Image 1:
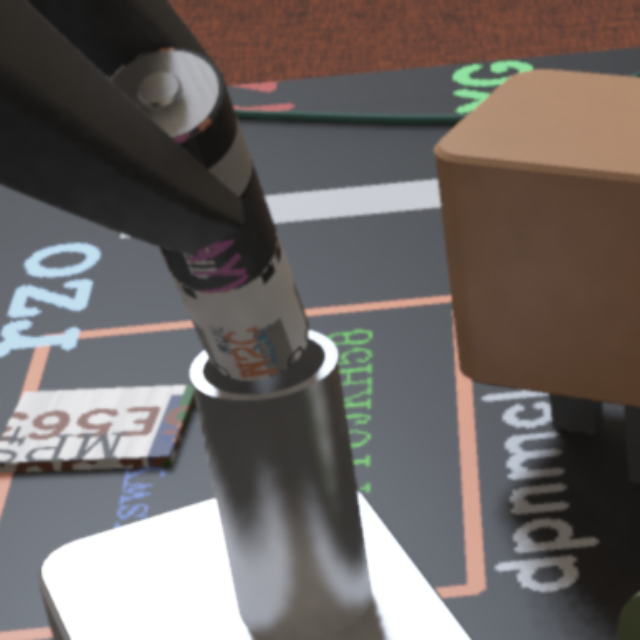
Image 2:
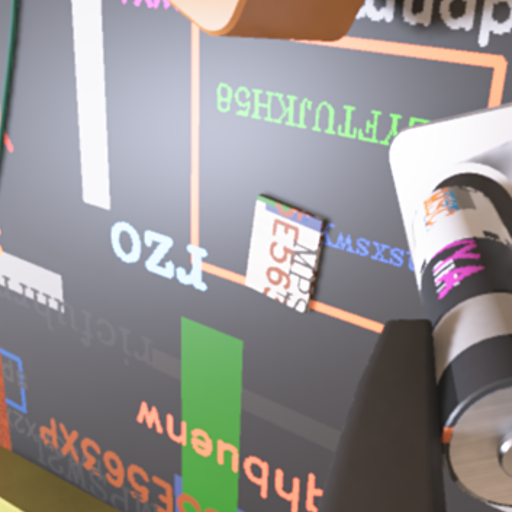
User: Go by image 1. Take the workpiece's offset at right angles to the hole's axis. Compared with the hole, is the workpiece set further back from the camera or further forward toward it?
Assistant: Further back
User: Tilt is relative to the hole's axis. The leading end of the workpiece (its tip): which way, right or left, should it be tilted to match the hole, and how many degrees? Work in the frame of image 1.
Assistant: Left, 6.6°
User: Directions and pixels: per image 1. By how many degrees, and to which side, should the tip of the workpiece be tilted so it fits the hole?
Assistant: 6.6° to the left
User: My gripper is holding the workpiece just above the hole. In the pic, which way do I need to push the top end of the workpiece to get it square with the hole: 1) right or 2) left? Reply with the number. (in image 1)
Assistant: 1
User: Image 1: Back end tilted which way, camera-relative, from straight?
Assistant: Toward the camera.
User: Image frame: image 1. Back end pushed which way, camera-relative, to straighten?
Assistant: Away from the camera.
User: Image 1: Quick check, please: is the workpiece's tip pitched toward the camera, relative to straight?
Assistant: No
